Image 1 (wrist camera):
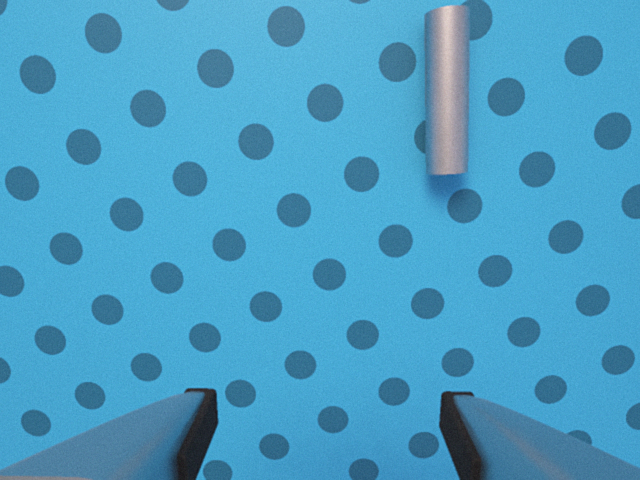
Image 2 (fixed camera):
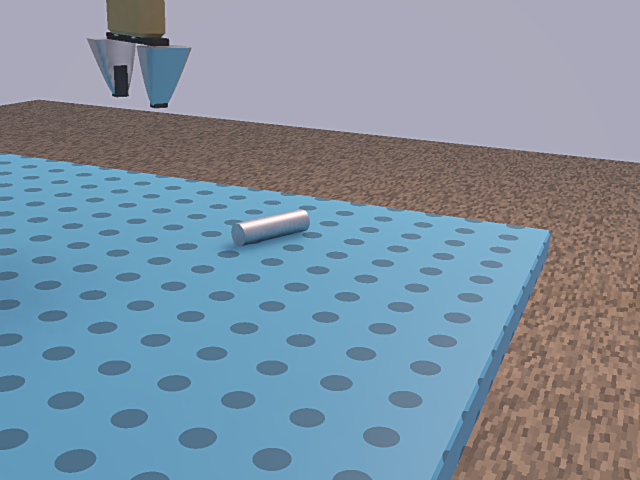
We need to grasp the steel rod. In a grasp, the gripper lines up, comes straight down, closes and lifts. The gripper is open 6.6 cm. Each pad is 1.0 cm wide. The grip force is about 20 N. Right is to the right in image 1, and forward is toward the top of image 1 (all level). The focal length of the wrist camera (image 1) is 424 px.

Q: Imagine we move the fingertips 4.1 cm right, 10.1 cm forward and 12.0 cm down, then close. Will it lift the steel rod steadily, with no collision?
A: Yes

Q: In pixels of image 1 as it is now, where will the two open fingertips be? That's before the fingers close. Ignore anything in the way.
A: [345, 96] and [472, 96]

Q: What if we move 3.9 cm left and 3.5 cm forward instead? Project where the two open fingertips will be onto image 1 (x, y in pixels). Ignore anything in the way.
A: [72, 296] and [305, 298]
